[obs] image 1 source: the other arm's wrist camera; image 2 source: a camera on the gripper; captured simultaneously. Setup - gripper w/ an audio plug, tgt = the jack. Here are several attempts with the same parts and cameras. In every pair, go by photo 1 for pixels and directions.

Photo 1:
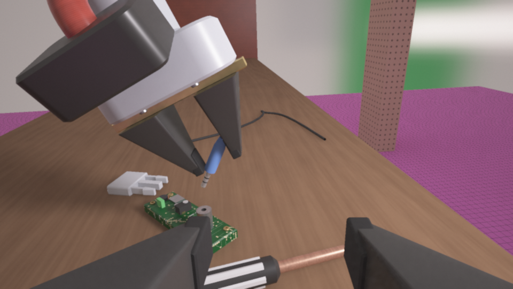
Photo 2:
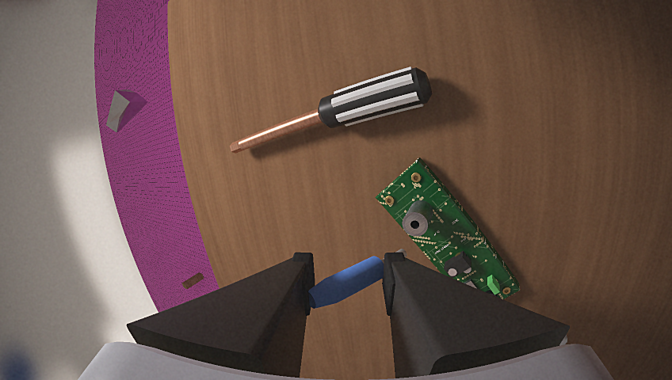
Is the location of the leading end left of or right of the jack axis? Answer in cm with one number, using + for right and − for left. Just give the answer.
0.11
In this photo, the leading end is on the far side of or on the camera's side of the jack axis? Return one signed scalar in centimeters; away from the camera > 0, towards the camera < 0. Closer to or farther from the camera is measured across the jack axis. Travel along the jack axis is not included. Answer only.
0.40
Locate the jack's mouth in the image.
[203, 209]
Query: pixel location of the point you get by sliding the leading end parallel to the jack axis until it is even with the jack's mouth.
[205, 206]
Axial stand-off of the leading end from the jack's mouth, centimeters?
1.63 cm

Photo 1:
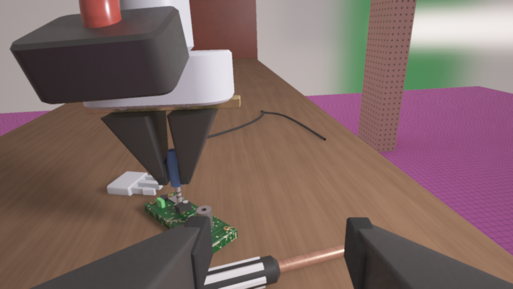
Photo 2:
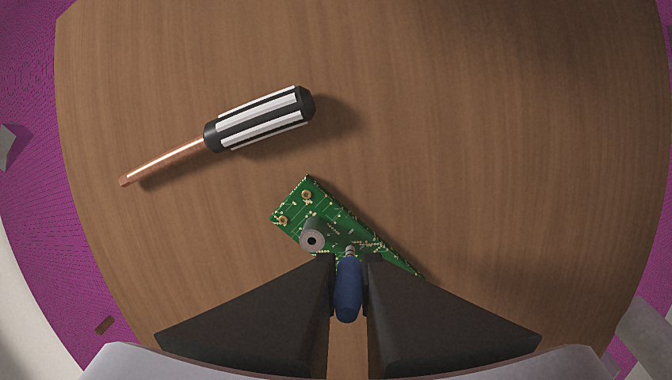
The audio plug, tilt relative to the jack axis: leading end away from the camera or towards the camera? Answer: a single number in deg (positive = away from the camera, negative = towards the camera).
4
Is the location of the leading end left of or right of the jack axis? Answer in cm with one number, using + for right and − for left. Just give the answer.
-1.57
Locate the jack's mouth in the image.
[203, 209]
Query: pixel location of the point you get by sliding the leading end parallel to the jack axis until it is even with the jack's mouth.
[181, 211]
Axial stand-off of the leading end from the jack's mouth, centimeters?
0.81 cm
